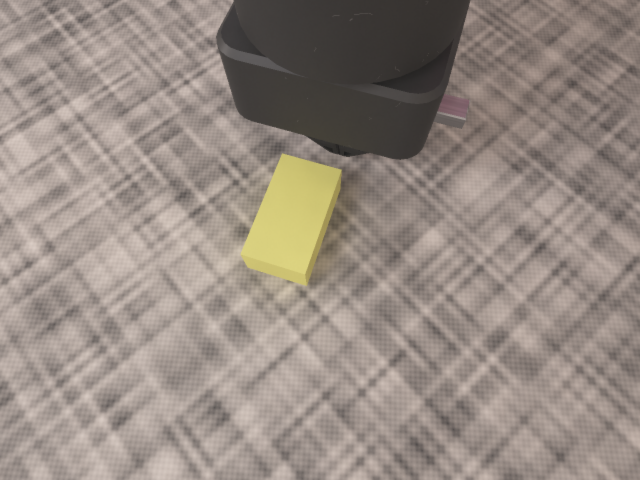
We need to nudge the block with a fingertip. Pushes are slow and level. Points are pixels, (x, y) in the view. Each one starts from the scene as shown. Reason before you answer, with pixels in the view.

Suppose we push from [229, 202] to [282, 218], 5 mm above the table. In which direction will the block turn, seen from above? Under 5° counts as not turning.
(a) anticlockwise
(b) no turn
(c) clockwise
Center of mass: [294, 219]
The line of the push goes through the center of mass.
That leaves almost no lever to turn it.
Answer: b

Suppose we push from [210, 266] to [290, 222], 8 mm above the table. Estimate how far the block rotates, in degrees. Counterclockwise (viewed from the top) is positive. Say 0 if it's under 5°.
Center of mass: [294, 219]
The line of the push goes through the center of mass.
The fingertip meets that side 49° from head-on, so it slides along it, and the force ends up right of the center of mass.
That turns it counterclockwise.
Answer: 36

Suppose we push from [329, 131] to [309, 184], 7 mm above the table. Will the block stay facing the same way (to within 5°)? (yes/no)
Center of mass: [294, 219]
The line of the push goes through the center of mass.
That leaves almost no lever to turn it.
Answer: yes

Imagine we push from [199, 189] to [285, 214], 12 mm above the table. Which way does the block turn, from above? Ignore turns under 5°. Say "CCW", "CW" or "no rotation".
Center of mass: [294, 219]
The line of the push goes through the center of mass.
That leaves almost no lever to turn it.
Answer: no rotation

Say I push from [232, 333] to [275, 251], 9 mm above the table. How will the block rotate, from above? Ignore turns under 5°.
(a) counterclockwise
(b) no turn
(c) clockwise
Center of mass: [294, 219]
The line of the push goes through the center of mass.
That leaves almost no lever to turn it.
Answer: b

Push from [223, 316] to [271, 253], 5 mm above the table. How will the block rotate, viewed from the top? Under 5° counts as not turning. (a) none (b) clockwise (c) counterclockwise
Center of mass: [294, 219]
The line of the push goes through the center of mass.
That leaves almost no lever to turn it.
Answer: a

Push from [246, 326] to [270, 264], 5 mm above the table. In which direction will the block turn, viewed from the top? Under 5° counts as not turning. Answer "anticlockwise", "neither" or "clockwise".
Center of mass: [294, 219]
Looking along the push, its line passes 4 mm left of the center of mass.
That leaves almost no lever to turn it.
Answer: neither

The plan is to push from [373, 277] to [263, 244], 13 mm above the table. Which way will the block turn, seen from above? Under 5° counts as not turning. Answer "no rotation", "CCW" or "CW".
Center of mass: [294, 219]
Looking along the push, its line passes 16 mm left of the center of mass.
Pushing on the left turns it clockwise.
Answer: CW
